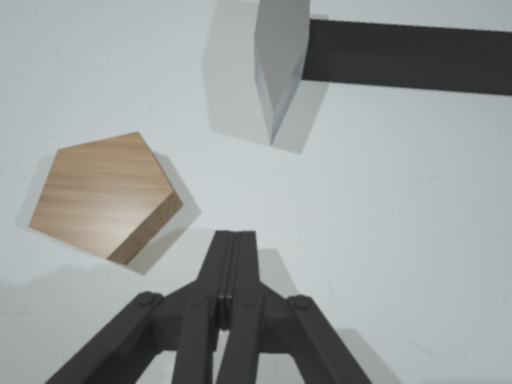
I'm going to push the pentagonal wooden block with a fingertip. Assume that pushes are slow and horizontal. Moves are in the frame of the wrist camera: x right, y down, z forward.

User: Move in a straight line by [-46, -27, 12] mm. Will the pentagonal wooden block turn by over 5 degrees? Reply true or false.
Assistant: true

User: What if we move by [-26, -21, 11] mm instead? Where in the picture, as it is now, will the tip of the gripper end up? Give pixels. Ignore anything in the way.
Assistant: [183, 196]

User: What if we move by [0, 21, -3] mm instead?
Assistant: [235, 296]
